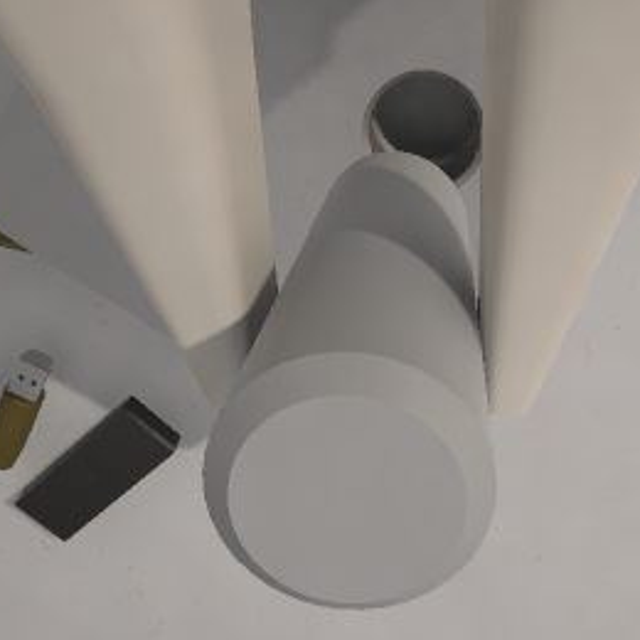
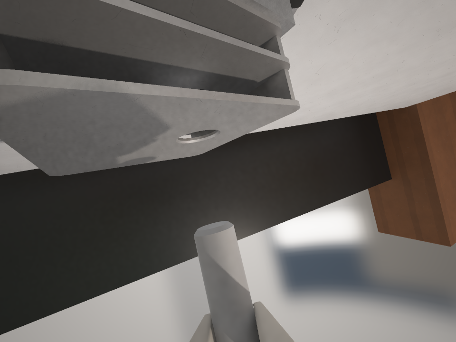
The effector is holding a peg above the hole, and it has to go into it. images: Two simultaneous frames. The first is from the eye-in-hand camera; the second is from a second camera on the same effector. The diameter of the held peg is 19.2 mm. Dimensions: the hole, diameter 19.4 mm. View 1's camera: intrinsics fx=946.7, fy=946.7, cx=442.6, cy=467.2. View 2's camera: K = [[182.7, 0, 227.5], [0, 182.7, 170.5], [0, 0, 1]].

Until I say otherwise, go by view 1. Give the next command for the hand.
Swing the peg's tail end 6.6° away from the camera, pivoting on its tip. Shift the peg 3.2 mm right. Then slide it straight in.
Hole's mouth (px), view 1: (424, 136)
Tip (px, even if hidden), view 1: (395, 222)
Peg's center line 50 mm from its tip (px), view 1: (372, 357)
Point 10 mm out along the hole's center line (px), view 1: (423, 153)
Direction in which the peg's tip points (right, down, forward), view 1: [-0.01, -0.46, 0.89]
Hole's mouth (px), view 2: (198, 137)
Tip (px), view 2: (212, 225)
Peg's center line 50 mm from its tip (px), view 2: (238, 338)
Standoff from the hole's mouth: 42.4 mm
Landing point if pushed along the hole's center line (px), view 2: (191, 138)
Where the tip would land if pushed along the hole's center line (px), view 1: (405, 136)
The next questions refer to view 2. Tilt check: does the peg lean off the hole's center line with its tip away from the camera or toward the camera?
Away
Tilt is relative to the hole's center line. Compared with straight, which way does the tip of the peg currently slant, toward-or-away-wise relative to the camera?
Away from the camera
